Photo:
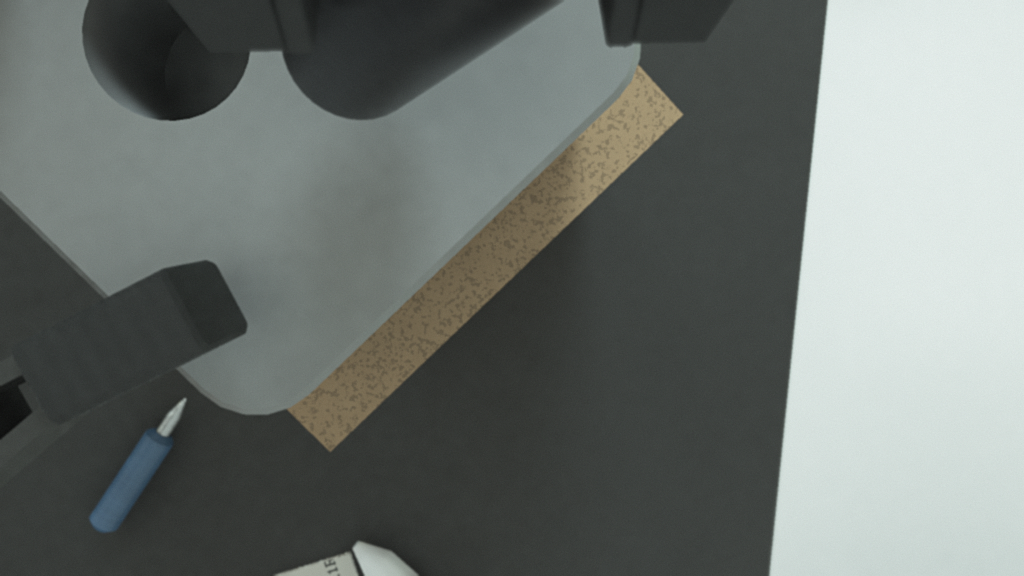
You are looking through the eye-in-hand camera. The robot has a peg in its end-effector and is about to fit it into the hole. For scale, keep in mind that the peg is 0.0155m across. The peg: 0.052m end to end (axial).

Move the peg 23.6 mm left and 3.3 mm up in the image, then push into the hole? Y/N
No. Swing the peg's back end 21 deg left, pivoting on its tip. Then make that move, and slide it straight in.
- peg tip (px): x=356, y=46
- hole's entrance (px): x=167, y=37
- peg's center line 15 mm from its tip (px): x=393, y=3
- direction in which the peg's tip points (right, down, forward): [-0.41, -0.03, 0.91]
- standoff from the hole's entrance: 10.8 mm
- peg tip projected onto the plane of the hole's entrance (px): x=369, y=67
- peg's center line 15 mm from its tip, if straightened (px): x=330, y=5
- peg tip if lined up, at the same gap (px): x=126, y=11
